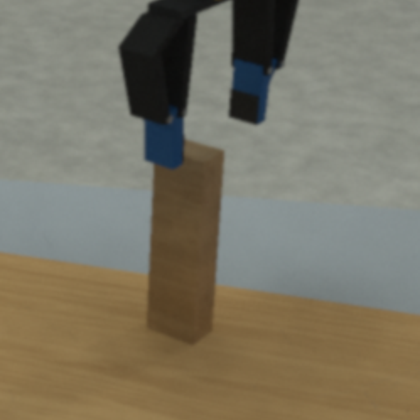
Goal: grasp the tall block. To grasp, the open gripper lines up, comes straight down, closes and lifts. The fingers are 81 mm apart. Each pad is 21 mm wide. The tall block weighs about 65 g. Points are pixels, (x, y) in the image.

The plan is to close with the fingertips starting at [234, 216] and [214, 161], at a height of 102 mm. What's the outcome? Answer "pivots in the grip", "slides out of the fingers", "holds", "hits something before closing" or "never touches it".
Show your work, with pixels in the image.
Way in: clear.
The fingers overlap it by 27 mm from their tips.
They meet a corner or a slope.
That's too steep for friction to hold.
Answer: slides out of the fingers
